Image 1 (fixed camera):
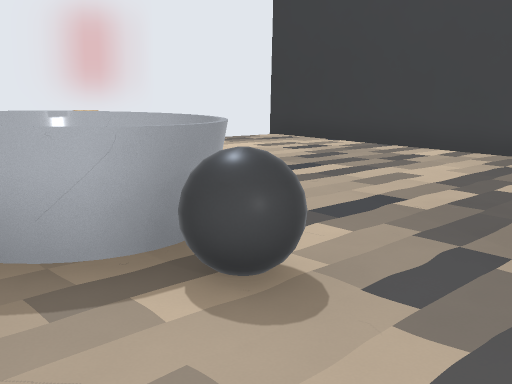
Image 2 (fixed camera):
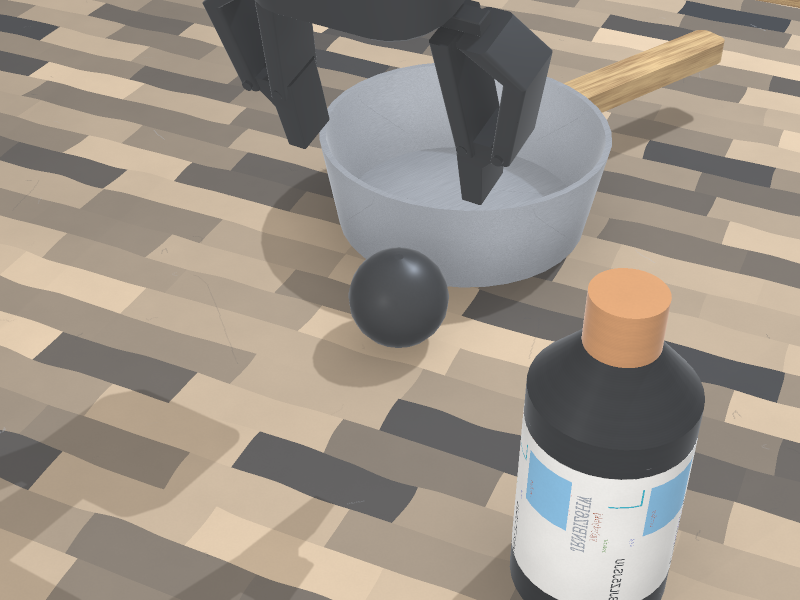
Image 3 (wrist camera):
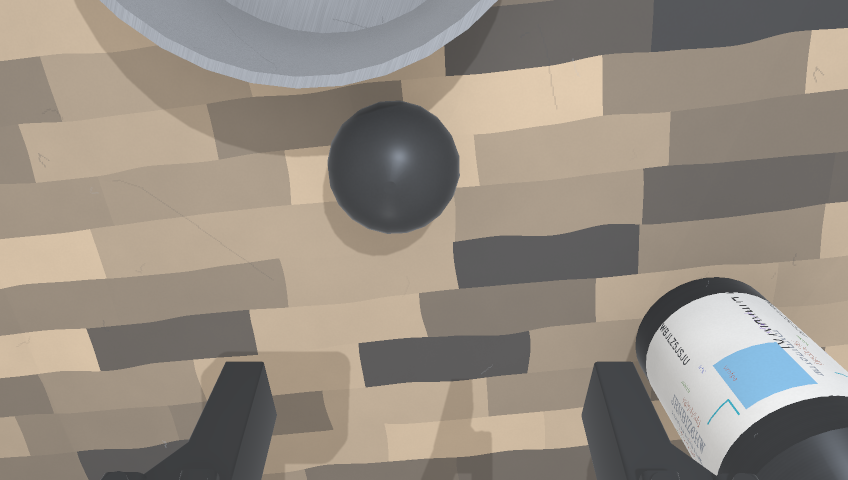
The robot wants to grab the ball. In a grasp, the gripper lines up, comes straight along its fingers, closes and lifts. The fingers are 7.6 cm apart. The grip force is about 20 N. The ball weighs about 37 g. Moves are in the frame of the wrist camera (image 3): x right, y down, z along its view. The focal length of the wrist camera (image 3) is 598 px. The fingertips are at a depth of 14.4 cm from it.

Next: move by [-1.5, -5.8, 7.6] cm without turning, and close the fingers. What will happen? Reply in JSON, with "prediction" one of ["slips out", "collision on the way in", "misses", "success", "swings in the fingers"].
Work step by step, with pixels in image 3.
Open fingertips: [282, 179] and [488, 179]
Their height above the table: 3.1 cm
Way in: clear.
The fingers overlap it by 1.8 cm from their tips.
Width at the pads: 4.6 cm
Once gripped, the pads press on it about 10° from head-on.
Weight: about 37 g
Center of mass: [393, 168]
The pads can hold that.
Answer: {"prediction": "success"}
